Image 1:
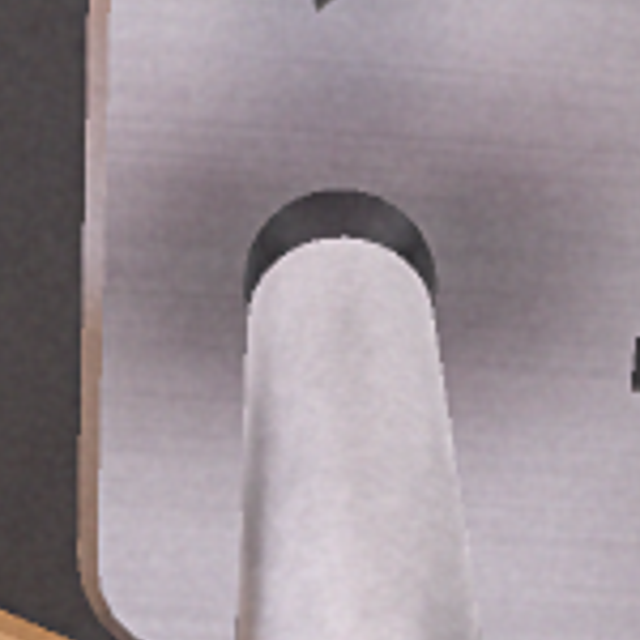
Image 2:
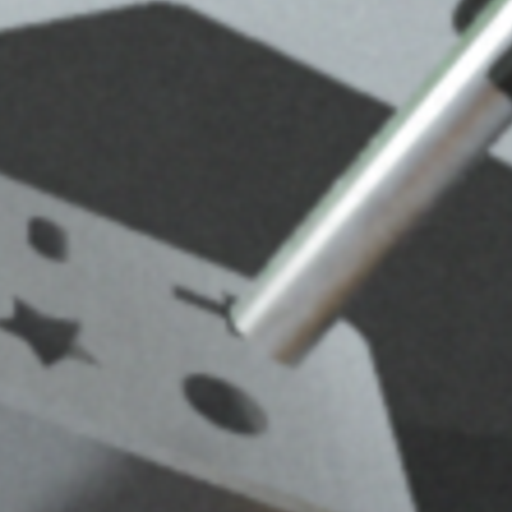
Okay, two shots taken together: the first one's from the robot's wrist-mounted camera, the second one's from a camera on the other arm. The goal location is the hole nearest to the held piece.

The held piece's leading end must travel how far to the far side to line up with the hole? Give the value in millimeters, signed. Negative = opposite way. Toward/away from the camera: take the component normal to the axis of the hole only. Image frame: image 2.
0
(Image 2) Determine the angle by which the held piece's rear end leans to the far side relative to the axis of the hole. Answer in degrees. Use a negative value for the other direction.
5
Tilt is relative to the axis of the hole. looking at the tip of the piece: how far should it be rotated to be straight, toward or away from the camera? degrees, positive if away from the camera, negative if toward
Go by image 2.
+5°
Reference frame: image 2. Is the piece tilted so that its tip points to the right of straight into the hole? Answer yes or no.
no
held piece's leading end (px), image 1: [341, 324]
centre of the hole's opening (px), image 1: [340, 285]
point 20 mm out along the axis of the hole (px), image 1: [340, 354]
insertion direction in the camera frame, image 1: [-0.05, -0.31, 0.95]
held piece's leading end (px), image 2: [265, 337]
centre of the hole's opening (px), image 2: [225, 404]
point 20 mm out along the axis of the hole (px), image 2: [293, 290]
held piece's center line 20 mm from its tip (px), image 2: [359, 227]
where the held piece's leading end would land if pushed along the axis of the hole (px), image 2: [225, 404]
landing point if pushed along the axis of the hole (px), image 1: [340, 285]
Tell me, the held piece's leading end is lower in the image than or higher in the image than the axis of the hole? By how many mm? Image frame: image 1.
0 mm
